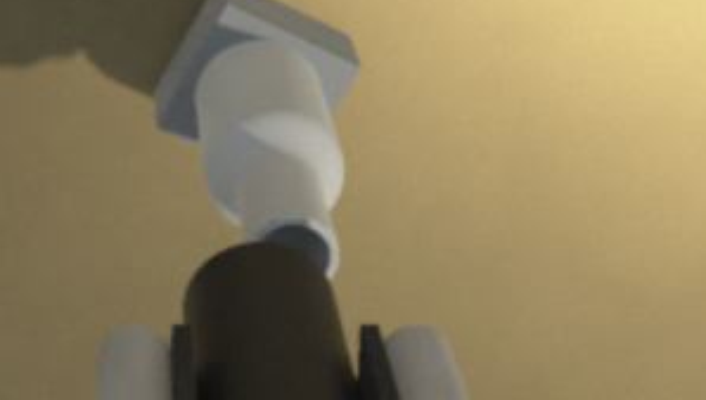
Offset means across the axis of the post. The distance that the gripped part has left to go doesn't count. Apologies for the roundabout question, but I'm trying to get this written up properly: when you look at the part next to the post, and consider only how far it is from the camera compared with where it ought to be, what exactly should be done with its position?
Move it closer to the camera
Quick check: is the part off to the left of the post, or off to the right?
It's off to the left.
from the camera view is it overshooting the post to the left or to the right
to the left
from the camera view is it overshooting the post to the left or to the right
to the left
